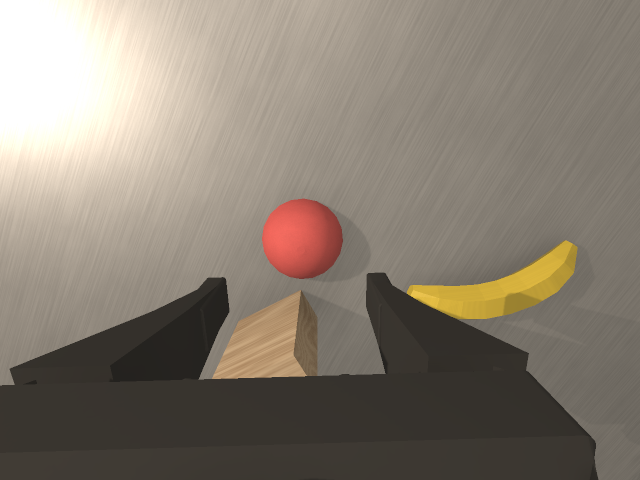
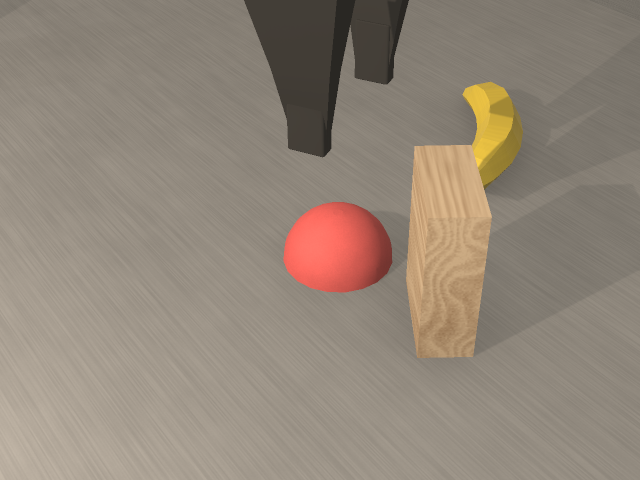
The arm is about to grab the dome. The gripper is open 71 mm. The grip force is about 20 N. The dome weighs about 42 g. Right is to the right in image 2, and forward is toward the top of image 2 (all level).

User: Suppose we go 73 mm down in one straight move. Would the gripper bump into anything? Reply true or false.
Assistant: false
